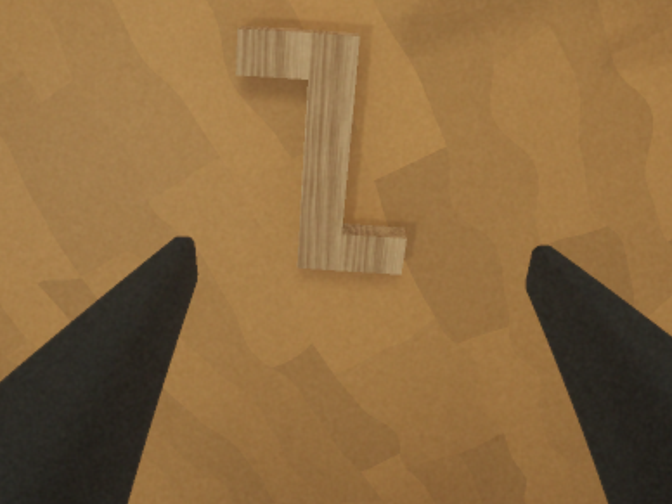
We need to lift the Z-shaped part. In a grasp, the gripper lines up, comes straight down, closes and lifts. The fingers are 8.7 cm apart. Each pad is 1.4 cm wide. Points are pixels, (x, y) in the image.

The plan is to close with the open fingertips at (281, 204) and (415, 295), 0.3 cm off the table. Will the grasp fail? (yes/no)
yes
